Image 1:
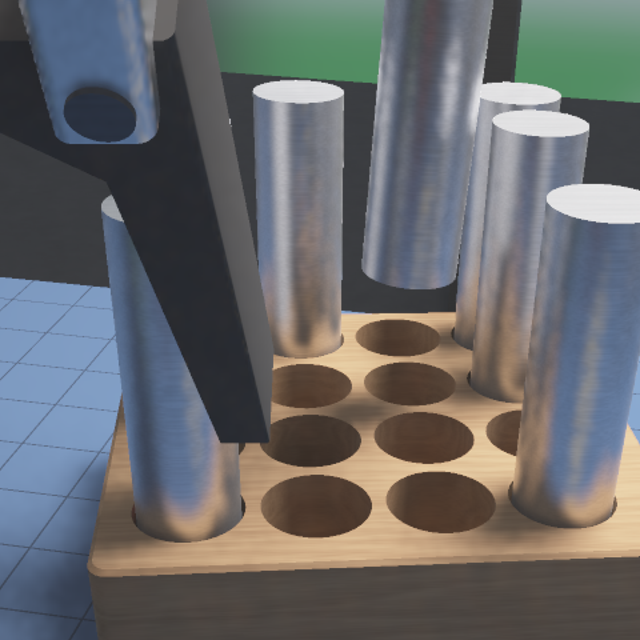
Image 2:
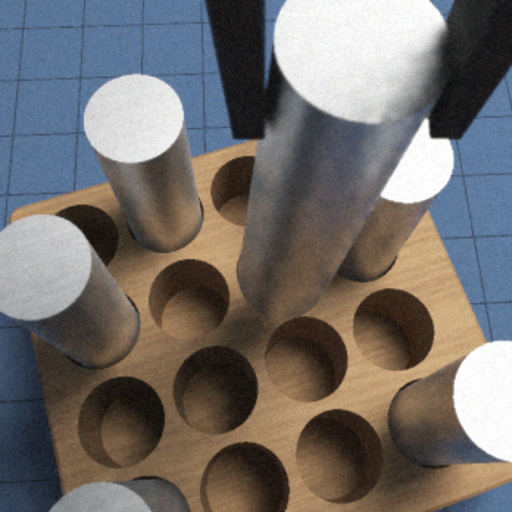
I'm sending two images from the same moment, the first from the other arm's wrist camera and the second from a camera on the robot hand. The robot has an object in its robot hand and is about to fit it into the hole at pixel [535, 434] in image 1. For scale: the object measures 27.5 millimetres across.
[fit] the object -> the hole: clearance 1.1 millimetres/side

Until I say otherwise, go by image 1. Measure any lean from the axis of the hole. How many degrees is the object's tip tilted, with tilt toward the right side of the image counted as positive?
-3.4°
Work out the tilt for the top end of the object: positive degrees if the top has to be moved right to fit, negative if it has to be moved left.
-3.4°
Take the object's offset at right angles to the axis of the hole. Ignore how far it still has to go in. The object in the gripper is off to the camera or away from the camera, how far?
Away from the camera, 12.8 mm.
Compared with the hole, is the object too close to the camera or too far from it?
Too far
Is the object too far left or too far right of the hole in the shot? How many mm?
Left, 41.1 mm
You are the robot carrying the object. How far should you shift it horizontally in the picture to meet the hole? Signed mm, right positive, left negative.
+41.1 mm
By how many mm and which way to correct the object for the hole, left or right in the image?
41.1 mm right
